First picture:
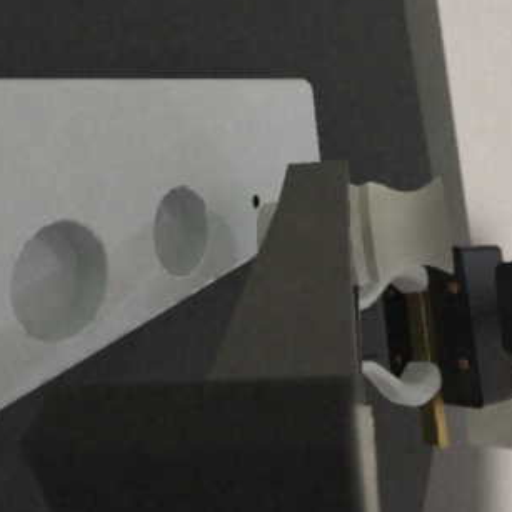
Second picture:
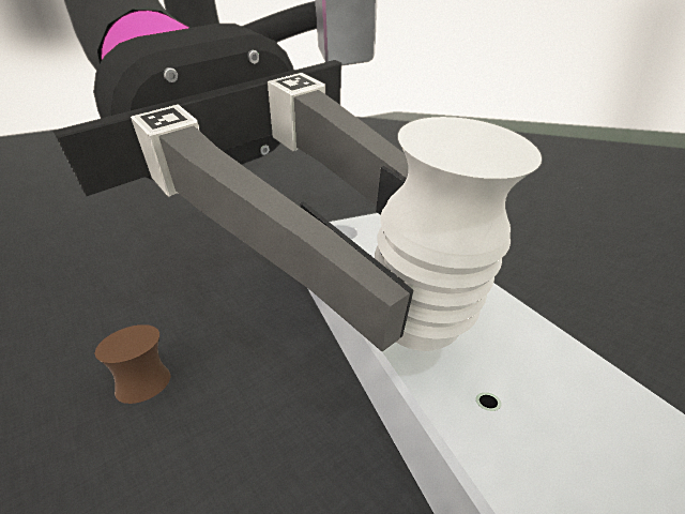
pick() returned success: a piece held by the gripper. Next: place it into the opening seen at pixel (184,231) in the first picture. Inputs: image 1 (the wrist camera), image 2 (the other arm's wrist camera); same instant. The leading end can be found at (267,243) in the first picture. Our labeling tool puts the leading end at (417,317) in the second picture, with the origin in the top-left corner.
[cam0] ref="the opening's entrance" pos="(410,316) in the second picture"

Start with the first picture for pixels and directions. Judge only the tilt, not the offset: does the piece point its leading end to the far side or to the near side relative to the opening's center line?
near side

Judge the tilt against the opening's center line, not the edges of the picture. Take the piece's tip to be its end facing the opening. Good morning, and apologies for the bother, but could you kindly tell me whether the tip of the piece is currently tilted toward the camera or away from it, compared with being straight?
Toward

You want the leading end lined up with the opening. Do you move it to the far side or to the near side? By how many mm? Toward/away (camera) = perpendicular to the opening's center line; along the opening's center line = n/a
near side, 21.0 mm

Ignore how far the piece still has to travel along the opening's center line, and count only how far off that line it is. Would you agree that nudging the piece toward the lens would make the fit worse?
No

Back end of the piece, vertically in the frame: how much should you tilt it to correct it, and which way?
5°, down

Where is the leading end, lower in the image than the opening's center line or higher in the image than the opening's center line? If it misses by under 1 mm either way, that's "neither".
lower
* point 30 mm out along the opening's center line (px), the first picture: (280,230)
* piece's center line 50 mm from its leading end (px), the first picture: (436,225)
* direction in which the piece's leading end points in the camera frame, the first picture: [-0.98, 0.12, 0.15]
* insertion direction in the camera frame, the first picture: [-0.91, 0.06, 0.40]
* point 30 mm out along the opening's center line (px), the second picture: (413,238)
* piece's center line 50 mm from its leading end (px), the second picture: (464,154)
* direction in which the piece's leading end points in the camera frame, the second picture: [-0.06, 0.76, 0.65]
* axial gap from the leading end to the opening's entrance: 14.7 mm
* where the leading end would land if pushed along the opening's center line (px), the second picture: (415,357)
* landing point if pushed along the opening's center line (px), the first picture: (225,243)

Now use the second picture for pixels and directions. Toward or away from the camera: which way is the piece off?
Toward the camera

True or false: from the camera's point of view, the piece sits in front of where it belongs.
True
